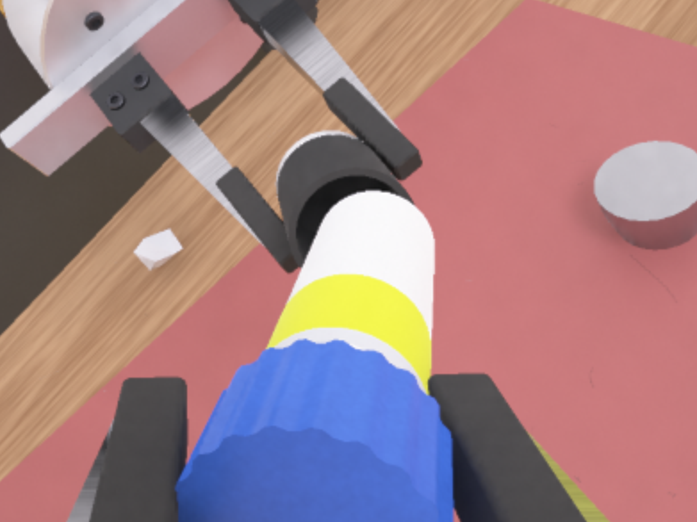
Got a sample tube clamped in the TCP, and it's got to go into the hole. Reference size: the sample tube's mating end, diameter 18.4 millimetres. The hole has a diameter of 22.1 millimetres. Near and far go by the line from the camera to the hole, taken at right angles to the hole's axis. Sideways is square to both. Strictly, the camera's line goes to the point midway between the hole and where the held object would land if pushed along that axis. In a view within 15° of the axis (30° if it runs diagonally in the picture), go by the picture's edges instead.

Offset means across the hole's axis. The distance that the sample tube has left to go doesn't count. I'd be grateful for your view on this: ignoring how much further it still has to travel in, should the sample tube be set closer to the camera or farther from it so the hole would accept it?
farther
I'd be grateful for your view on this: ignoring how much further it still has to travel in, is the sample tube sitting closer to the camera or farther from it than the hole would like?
closer
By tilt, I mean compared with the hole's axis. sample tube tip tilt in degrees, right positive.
14.1
